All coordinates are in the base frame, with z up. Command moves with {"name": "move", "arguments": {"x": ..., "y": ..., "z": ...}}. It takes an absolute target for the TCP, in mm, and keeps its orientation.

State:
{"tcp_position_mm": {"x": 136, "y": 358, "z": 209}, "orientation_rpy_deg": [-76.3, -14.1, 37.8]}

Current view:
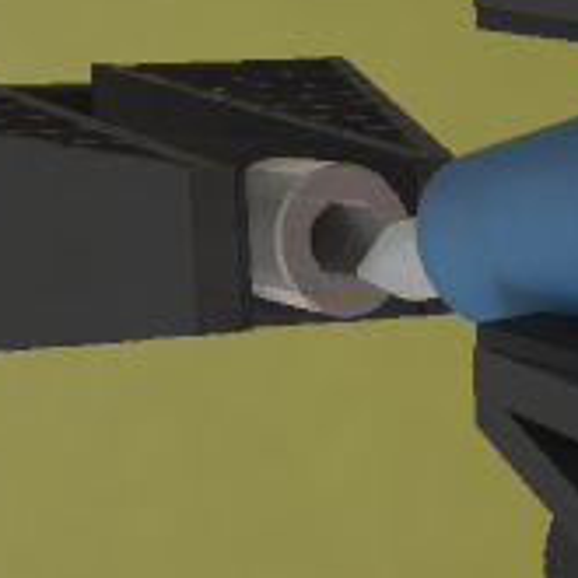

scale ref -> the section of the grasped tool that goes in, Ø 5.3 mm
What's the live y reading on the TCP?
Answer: 358 mm
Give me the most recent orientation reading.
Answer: [-76.3, -14.1, 37.8]
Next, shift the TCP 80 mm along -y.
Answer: {"name": "move", "arguments": {"x": 136, "y": 278, "z": 209}}
